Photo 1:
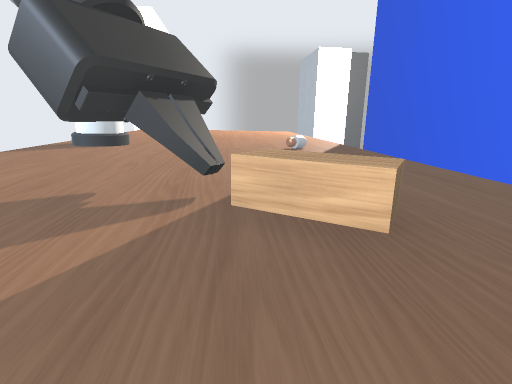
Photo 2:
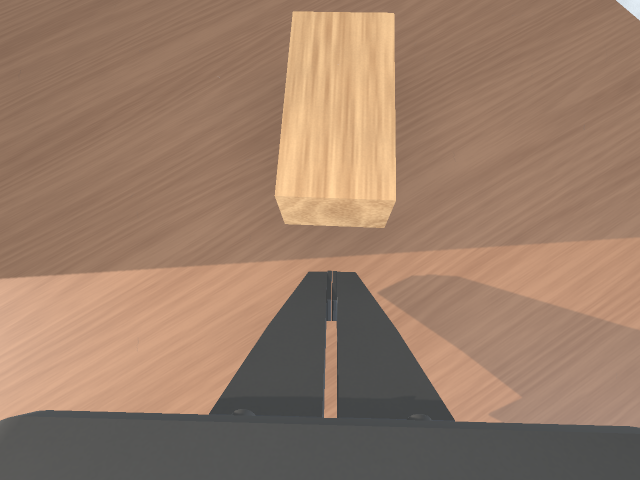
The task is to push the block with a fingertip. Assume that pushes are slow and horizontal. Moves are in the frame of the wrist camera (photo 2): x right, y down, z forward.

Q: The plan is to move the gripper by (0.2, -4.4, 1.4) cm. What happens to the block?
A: It slides along with almost no turn.

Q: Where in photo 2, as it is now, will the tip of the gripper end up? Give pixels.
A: (335, 171)

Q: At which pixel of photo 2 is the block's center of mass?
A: (338, 120)

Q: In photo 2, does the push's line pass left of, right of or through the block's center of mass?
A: Through it
